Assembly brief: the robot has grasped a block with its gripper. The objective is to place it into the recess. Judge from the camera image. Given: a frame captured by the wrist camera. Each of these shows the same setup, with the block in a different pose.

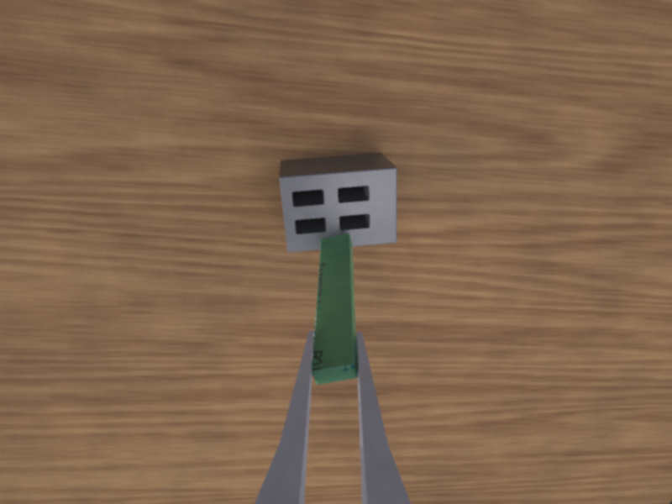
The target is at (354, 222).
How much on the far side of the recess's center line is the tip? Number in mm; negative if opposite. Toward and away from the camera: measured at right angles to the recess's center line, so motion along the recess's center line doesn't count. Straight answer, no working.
+6.0
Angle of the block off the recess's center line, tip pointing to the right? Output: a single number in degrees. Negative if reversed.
+8.7
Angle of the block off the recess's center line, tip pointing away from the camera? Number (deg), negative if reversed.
-7.1
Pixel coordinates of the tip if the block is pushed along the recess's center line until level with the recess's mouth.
(336, 240)
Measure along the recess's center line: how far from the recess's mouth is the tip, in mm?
1.7 mm

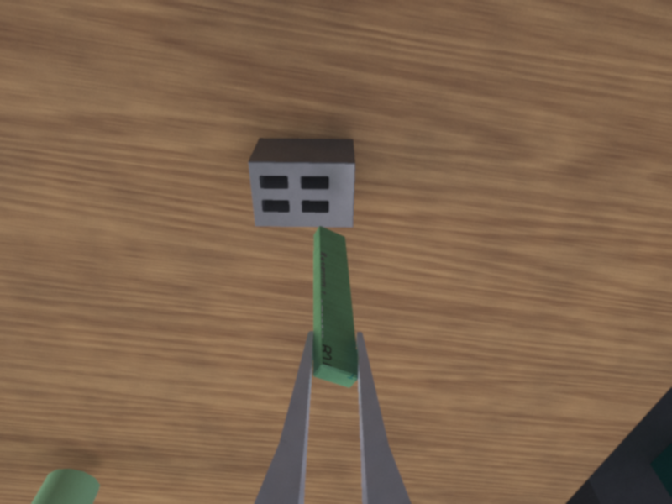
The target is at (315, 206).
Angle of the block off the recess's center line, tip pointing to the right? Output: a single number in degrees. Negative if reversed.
-2.7
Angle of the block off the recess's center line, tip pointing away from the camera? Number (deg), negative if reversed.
-2.5
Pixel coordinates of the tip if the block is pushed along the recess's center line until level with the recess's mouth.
(330, 207)
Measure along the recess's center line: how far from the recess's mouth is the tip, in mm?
30.5 mm

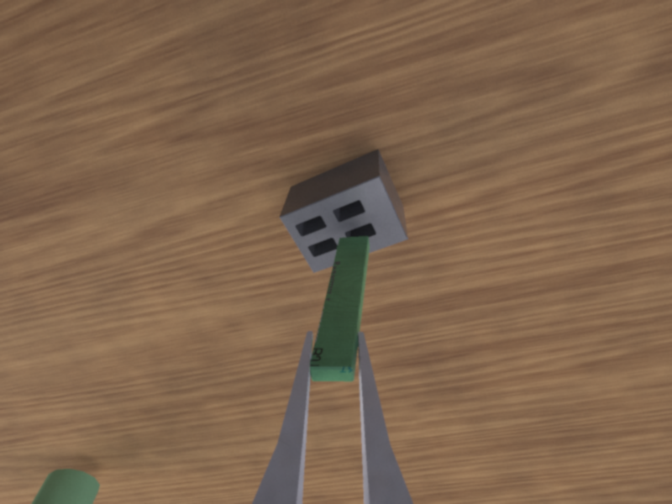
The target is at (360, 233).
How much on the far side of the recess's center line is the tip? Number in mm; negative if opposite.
-1.4
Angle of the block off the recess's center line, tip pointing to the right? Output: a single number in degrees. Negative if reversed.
+3.6
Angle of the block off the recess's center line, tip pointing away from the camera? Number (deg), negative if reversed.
0.0
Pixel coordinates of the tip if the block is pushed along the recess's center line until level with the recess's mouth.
(355, 231)
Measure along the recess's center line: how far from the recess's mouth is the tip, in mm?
11.1 mm

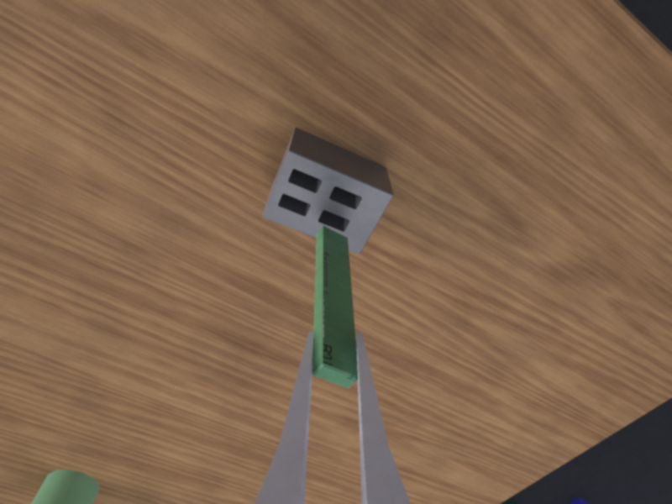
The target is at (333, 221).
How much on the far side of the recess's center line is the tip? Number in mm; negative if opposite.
+2.1
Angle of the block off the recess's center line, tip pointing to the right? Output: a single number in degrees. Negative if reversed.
-1.4
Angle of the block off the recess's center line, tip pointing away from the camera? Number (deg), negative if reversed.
-3.6
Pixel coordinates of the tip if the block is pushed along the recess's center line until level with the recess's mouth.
(332, 224)
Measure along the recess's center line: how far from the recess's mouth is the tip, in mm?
12.0 mm

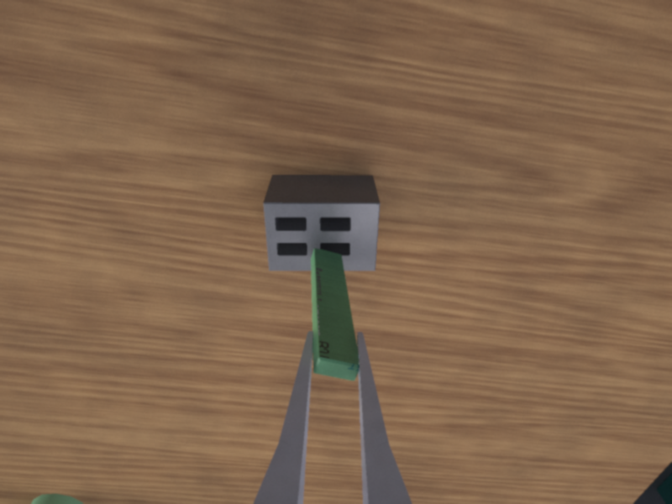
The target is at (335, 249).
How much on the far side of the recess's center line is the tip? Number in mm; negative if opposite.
+3.2
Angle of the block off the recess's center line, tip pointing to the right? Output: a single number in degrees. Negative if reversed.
-2.7
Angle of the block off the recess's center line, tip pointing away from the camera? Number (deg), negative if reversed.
+5.0
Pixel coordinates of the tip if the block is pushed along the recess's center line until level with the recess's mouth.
(326, 254)
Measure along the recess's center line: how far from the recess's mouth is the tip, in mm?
1.9 mm

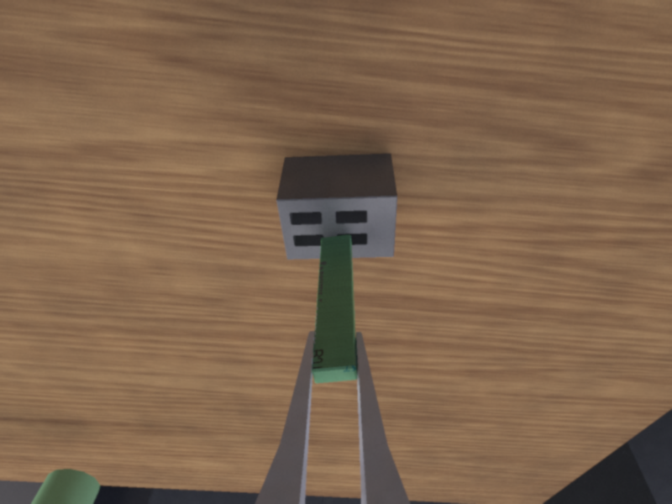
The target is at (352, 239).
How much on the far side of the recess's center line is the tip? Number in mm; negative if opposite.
+0.2
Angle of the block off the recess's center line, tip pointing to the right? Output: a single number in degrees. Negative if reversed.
-0.6
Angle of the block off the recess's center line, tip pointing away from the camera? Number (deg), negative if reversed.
+10.1
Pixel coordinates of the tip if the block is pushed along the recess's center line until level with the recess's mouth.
(336, 239)
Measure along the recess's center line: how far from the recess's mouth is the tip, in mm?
1.3 mm

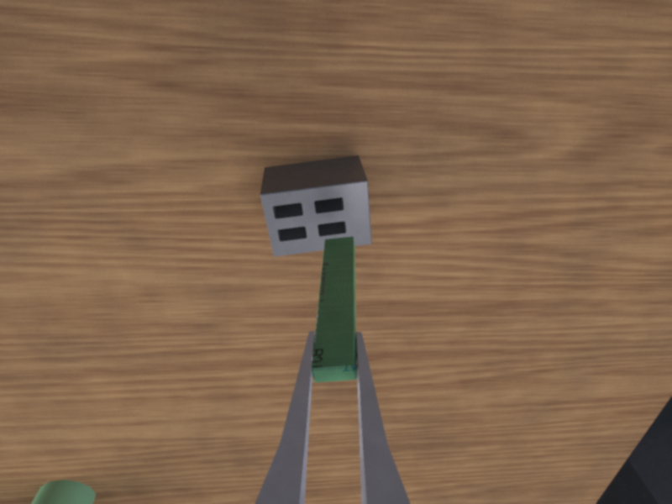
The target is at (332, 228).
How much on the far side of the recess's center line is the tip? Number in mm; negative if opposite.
-3.5
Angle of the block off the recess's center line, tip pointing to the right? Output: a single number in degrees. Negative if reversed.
+6.2
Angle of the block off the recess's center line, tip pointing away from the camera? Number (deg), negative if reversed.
+1.0
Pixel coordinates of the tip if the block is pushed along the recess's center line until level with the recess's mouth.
(336, 222)
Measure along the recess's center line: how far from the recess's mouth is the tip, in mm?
21.6 mm
